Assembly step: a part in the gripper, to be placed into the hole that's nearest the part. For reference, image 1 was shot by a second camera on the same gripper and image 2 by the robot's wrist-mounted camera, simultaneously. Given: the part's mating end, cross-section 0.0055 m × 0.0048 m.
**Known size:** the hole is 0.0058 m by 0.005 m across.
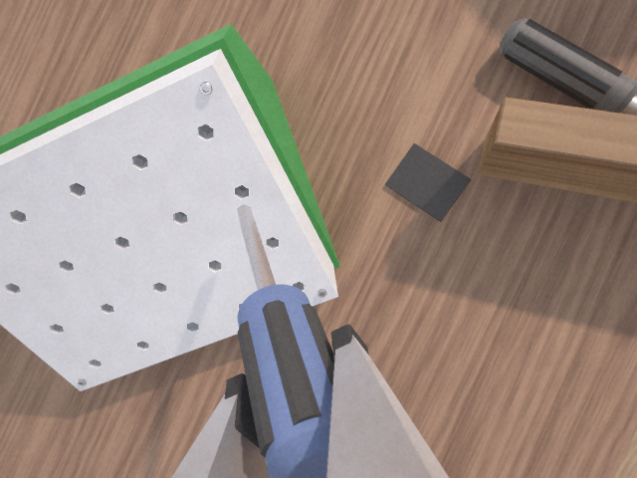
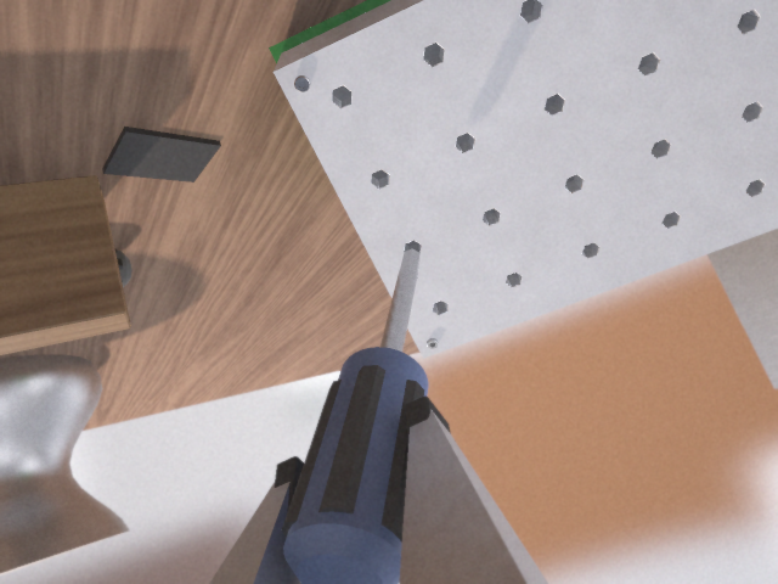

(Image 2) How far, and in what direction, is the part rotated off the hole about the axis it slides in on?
7 degrees counterclockwise
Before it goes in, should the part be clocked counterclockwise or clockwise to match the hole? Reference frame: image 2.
clockwise
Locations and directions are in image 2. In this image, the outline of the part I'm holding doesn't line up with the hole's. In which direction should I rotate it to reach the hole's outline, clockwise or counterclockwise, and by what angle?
Clockwise, 7°.
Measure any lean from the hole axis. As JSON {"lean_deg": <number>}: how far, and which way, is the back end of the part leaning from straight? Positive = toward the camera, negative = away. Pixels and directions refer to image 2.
{"lean_deg": 3}
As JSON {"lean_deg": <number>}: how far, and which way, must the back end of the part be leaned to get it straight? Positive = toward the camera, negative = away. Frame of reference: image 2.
{"lean_deg": -3}
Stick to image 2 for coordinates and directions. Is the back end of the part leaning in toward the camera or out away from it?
toward
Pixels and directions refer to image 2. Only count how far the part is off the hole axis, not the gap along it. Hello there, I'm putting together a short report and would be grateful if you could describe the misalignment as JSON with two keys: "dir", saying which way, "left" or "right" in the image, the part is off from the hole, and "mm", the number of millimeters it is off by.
{"dir": "left", "mm": 0.6}
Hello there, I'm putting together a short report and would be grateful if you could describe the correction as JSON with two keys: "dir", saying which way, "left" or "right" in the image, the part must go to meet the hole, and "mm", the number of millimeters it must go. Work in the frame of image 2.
{"dir": "right", "mm": 0.6}
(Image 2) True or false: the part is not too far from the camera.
True
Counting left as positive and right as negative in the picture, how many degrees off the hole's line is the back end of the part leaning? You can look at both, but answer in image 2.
12°
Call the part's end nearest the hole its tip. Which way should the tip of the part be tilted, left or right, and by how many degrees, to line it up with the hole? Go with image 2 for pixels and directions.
Left, 12 degrees
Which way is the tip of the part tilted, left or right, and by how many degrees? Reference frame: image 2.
Right, 12 degrees
